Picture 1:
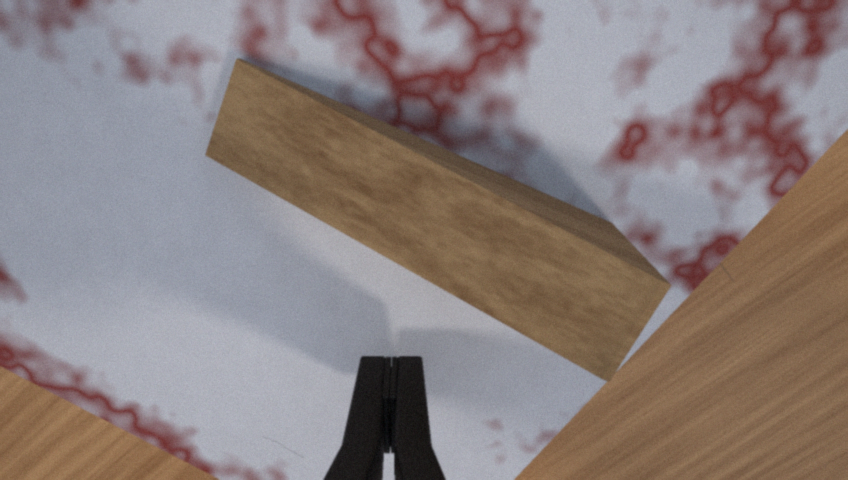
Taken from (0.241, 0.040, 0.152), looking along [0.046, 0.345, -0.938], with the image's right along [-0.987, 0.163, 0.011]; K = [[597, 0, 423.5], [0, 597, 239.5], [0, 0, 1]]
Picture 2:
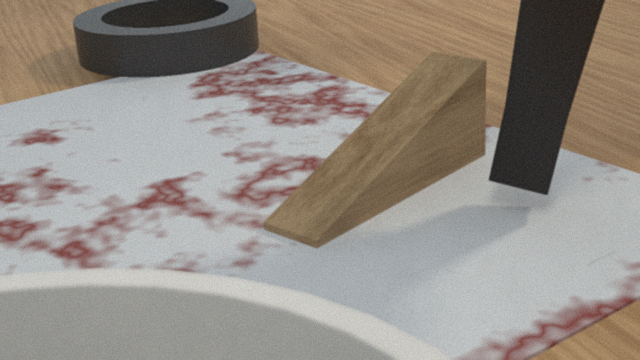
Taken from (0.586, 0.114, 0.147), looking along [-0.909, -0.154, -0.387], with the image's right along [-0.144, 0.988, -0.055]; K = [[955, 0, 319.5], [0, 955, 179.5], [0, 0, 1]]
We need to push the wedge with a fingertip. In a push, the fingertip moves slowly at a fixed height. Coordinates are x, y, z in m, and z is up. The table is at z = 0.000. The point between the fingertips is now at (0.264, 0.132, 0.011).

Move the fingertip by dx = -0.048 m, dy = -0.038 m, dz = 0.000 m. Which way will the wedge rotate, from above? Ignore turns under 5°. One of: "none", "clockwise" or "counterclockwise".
counterclockwise

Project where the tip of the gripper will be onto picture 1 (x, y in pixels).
(554, 230)

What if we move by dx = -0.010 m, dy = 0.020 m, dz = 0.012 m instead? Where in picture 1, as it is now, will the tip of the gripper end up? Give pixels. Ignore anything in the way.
(441, 468)

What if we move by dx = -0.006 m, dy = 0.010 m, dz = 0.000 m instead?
(420, 411)

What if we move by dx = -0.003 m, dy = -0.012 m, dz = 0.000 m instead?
(395, 344)
